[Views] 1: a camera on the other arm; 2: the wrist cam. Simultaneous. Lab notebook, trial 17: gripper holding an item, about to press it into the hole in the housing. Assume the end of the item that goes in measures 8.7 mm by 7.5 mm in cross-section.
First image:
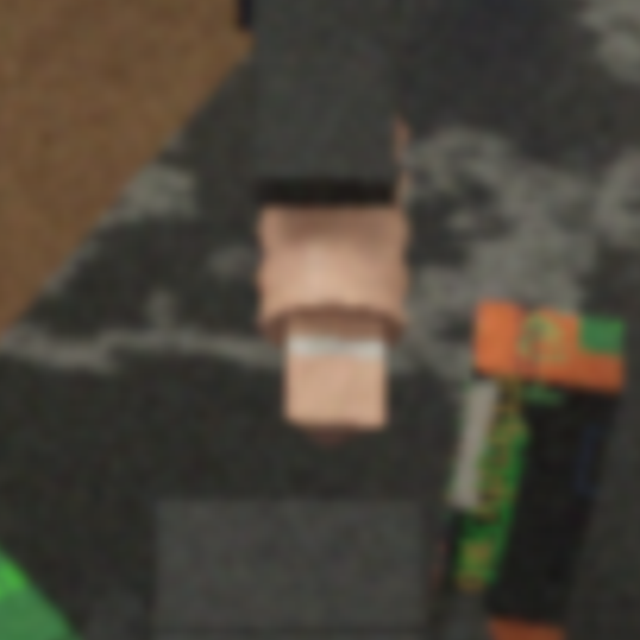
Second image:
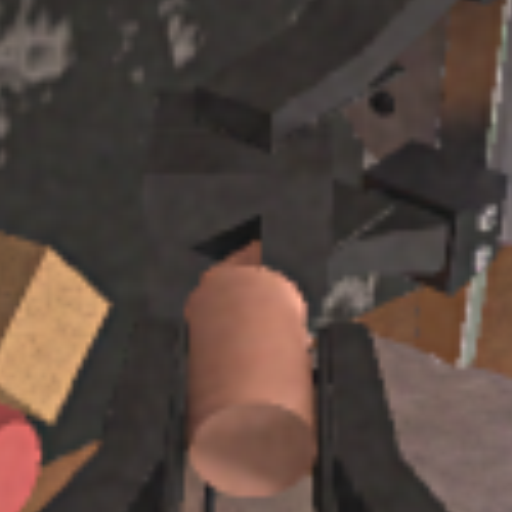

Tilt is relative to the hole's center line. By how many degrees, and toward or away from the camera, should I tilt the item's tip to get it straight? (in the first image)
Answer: 3 degrees, toward the camera.
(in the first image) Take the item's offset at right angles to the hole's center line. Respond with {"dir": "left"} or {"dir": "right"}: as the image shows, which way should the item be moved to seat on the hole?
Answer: {"dir": "left"}
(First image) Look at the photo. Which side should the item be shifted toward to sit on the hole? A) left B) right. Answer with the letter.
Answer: A
